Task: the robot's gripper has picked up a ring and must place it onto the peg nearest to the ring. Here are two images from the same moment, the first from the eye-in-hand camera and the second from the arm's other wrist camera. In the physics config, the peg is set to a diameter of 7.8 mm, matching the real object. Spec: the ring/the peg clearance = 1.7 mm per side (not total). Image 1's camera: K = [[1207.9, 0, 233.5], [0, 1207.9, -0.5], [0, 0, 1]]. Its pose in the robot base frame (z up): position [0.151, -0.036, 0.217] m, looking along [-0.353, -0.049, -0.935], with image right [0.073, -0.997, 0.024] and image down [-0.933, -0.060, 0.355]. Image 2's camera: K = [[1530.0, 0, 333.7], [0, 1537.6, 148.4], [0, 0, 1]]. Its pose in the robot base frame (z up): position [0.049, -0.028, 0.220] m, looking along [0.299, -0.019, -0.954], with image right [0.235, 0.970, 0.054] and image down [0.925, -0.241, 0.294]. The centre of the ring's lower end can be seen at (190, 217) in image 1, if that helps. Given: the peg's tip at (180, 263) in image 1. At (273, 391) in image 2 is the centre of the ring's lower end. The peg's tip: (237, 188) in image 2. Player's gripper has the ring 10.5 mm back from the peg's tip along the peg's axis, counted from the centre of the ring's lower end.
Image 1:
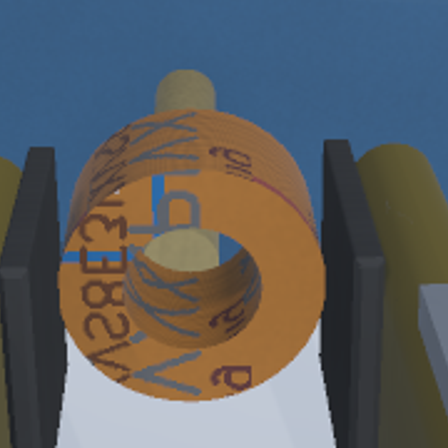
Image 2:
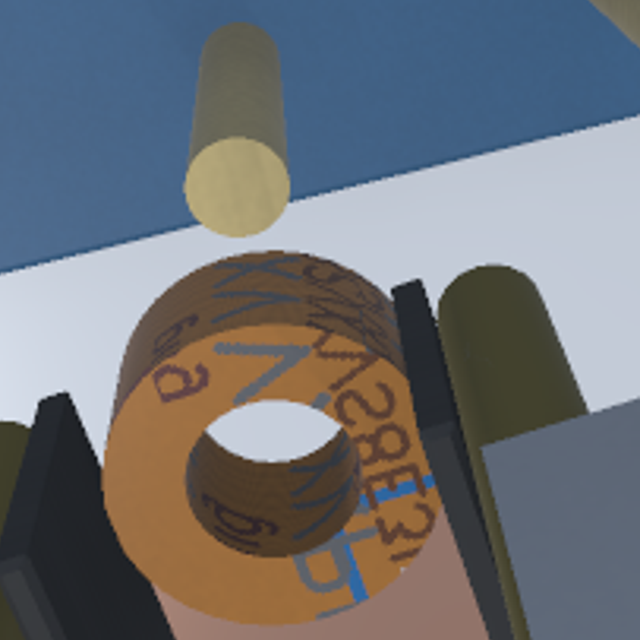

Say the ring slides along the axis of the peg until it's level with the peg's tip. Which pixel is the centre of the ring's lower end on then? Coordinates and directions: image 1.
(191, 160)
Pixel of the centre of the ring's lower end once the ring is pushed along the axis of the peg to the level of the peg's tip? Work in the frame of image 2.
(270, 330)
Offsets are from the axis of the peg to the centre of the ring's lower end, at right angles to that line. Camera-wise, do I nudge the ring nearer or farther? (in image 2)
nearer
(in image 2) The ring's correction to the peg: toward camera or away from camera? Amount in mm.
Toward camera, 11 mm.
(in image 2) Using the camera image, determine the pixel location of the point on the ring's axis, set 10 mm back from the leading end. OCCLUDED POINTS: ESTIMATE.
(274, 466)
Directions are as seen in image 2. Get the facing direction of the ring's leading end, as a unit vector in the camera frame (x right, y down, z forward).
[-0.04, -0.33, 0.94]
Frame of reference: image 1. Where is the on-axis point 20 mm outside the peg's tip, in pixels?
(176, 394)
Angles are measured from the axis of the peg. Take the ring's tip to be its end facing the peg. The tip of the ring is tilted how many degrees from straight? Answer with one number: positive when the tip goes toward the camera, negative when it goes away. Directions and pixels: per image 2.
+2°
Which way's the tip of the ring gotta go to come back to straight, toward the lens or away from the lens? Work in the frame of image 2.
Away
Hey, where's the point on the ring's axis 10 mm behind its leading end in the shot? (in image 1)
(192, 278)
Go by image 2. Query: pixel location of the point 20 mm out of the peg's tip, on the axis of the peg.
(235, 292)
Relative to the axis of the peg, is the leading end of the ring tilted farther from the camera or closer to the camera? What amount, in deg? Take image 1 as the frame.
farther, 2°
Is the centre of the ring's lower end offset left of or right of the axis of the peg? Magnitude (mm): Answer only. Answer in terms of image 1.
right, 1 mm
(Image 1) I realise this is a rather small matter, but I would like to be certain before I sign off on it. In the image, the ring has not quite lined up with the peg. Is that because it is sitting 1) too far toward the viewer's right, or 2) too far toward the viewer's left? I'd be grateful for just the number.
1
